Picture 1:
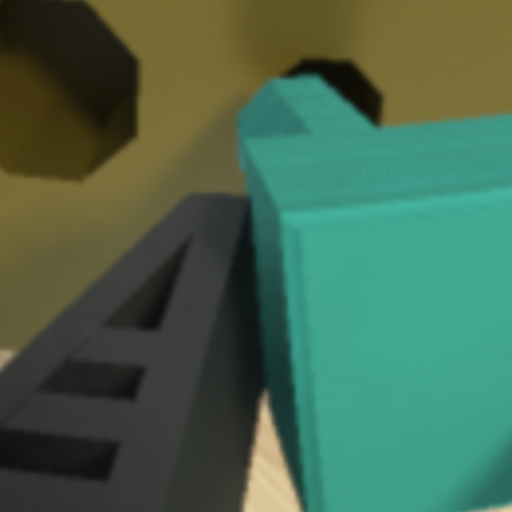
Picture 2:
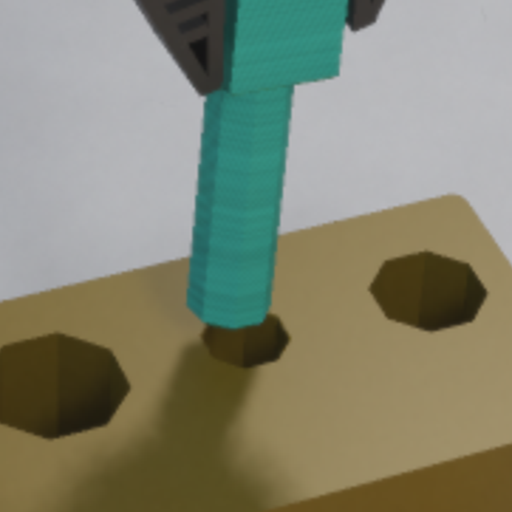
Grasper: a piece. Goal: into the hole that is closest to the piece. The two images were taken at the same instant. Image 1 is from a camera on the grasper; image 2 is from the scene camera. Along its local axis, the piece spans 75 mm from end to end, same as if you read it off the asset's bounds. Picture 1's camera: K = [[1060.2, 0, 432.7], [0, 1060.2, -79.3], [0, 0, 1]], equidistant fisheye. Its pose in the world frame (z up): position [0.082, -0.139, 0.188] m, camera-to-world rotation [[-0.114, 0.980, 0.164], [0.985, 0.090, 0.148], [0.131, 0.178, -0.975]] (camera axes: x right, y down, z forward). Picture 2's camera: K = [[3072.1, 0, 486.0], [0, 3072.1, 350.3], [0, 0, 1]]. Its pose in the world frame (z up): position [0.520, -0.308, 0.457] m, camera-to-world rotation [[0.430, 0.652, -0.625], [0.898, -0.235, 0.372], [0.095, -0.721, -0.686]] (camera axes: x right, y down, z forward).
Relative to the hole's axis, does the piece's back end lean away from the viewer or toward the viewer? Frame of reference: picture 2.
away
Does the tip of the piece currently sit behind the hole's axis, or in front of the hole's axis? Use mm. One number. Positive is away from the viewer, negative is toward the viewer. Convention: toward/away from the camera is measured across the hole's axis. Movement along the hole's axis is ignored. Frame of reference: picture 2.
-1.6
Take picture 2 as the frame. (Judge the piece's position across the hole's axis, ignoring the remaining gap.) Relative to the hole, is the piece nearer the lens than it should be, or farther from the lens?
Nearer
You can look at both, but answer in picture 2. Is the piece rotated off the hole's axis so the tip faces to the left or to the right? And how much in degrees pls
left, 2°
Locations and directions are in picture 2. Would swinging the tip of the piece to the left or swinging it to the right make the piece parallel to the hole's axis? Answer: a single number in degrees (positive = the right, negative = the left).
+2
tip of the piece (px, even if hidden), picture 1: (294, 134)
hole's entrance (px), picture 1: (323, 115)
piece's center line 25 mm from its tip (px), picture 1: (330, 180)
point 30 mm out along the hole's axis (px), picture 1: (333, 211)
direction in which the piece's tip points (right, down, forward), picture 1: [-0.27, 0.00, 0.96]
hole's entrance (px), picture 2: (245, 336)
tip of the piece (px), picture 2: (227, 310)
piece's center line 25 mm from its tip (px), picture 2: (239, 193)
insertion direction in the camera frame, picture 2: [-0.10, 0.72, 0.69]
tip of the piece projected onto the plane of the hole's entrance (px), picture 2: (226, 341)
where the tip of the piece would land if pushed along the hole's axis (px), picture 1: (294, 112)
